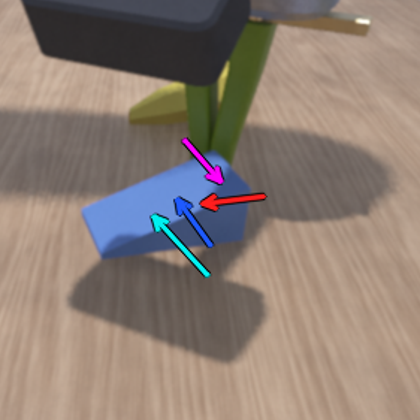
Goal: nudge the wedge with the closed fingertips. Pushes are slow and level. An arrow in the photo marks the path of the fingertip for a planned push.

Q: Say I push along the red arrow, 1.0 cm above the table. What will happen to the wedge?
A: It slides along with almost no turn.
